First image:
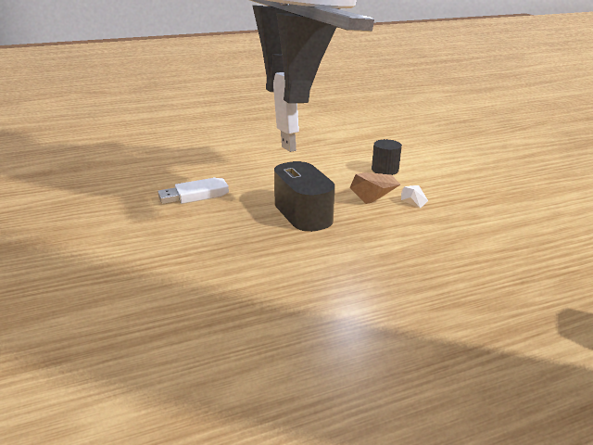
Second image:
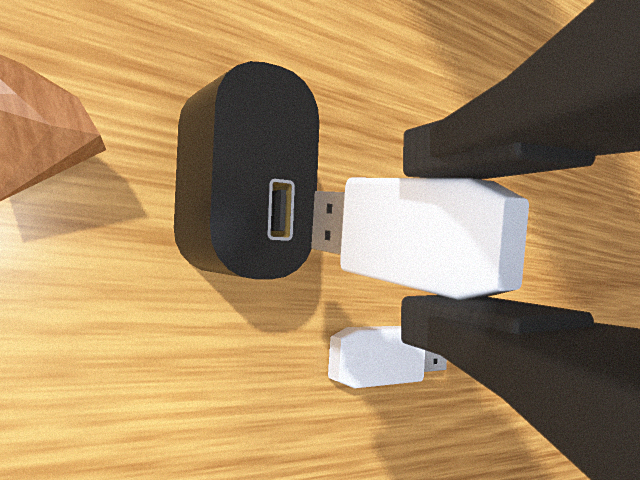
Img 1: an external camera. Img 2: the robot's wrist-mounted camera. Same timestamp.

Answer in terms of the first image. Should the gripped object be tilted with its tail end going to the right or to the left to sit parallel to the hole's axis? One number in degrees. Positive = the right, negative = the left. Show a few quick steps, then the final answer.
Leading end at (288, 149)
30 mm back along its center line: (285, 100)
If it were straight, that would be at (289, 101)
The difference has a component of 3.4 px to the left
At about 1.68 px/mm, that's 3.4 / 1.68 = 2.0 mm
Its tail end leans asin(2.0 / 30) = 4° that way, so its leading end points to the right
Answer: 4
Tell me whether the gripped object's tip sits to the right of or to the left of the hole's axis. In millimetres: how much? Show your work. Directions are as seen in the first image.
Leading end at (288, 149), hole at (292, 172)
Gap along the axis ≈ 15.3 mm
Pushed straight in, it lands at (288, 171)
Its miss has a component of 3.5 px to the left
Scale that way ≈ 1.57 px/mm
Offset = 3.5 / 1.57 = 2.2 mm
Answer: left, 2.2 mm
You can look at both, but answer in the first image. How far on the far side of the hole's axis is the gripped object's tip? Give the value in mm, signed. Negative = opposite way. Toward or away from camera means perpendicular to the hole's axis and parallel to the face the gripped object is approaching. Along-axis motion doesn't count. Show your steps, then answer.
The first image: leading end at (288, 149), hole at (292, 172)
The second image: leading end at (321, 220), hole at (281, 209)
Let g be the gap along the axis, d the offset away from the first image's camera, and s the offset to the right in the first image
s ≈ -2.2 mm
In the first image it looks 14.7 mm out along the axis: 0.91 g + 0.42 d = 14.7
In the second image it looks 2.8 mm across the axis (down is positive): 0.84 d - 0.54 s = 2.8
Solving: g = 15.3 mm, d = 1.9 mm
Answer: 1.9
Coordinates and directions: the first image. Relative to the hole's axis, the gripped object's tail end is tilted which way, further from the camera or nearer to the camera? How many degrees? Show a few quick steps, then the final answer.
If it were straight, the gripped object would be seen about 68° from end-on
It's seen about 72° from end-on
Its tail end leans 72 - 68 = 4° further from the camera, so its leading end points nearer to the camera
Answer: further, 4°
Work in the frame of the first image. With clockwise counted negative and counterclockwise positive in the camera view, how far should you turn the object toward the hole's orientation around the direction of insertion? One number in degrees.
-2°
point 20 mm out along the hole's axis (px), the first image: (292, 143)
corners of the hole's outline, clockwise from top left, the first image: (284, 169), (291, 168), (300, 175), (292, 177)
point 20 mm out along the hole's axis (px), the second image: (329, 205)
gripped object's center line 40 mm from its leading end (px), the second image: (479, 240)
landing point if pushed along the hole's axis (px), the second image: (285, 221)
